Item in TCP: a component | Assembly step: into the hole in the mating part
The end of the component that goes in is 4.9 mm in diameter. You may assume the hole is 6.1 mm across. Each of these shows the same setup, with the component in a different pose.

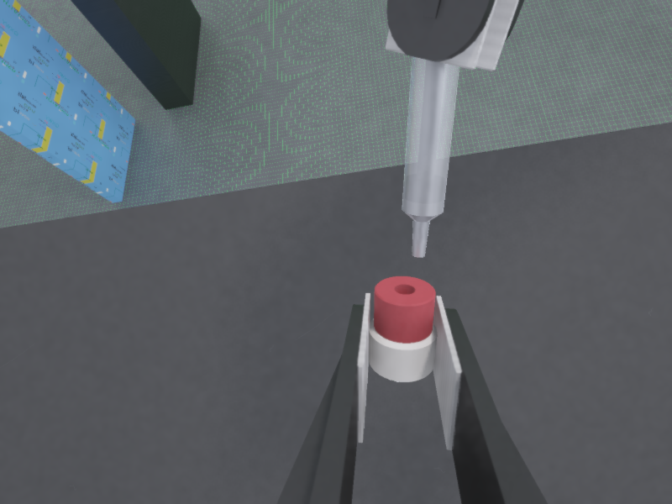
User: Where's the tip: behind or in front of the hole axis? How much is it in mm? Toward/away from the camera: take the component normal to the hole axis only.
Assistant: 11 mm behind
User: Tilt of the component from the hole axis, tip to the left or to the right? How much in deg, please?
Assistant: 1.0° left
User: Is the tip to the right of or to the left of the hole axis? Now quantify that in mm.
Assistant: 3 mm right
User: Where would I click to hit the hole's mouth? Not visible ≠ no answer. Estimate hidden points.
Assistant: (404, 289)
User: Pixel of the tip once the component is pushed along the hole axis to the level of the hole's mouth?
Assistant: (417, 273)

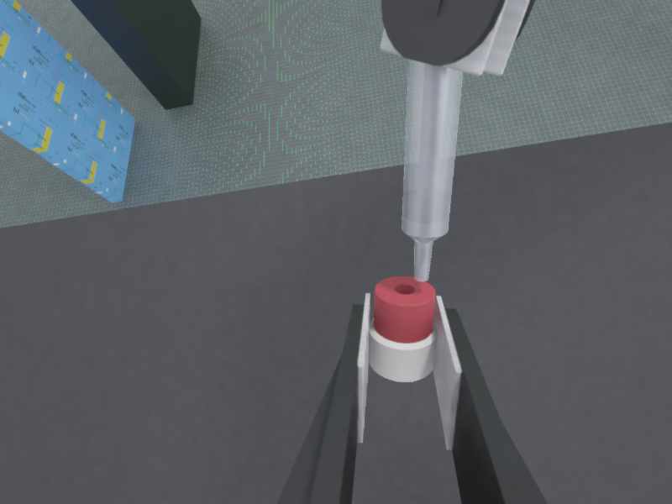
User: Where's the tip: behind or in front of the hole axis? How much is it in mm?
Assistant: 2 mm in front
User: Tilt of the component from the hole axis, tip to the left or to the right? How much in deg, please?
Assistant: 0.3° right
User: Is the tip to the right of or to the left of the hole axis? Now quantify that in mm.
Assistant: 4 mm right
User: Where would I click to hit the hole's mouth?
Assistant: (404, 289)
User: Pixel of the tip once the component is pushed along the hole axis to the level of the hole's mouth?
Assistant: (420, 293)
